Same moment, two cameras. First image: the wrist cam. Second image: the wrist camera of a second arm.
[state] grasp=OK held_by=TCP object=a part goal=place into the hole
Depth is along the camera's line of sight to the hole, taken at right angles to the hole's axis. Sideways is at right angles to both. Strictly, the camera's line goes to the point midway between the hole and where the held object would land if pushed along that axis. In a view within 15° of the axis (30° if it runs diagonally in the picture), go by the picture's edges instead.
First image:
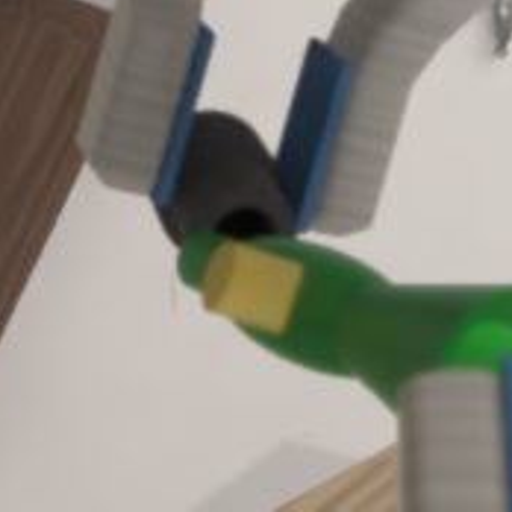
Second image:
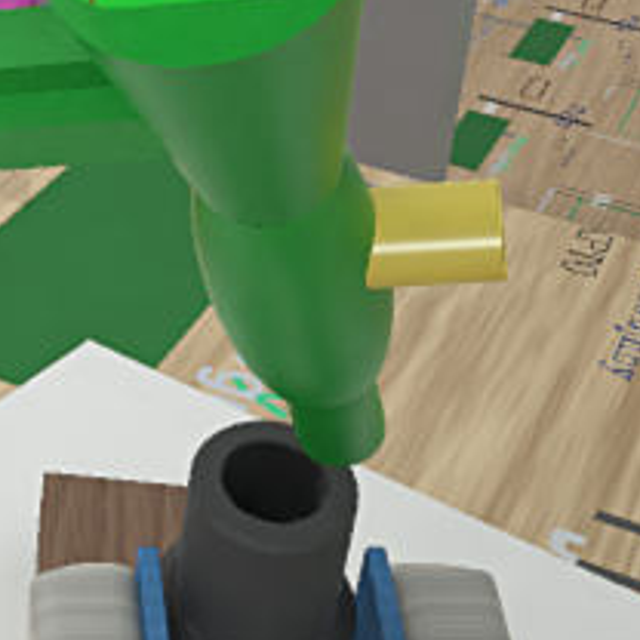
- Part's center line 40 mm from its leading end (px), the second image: [239, 62]
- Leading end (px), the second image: [341, 428]
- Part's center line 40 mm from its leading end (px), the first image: [437, 355]
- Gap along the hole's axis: 2.6 mm
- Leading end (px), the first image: [201, 260]
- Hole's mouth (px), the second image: [274, 480]
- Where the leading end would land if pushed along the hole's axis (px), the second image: [336, 455]
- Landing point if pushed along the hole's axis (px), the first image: [196, 251]
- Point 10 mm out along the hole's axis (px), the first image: [263, 275]
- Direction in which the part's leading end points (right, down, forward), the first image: [-0.56, 0.00, 0.83]
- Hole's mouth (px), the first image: [244, 239]
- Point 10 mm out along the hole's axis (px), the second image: [292, 376]
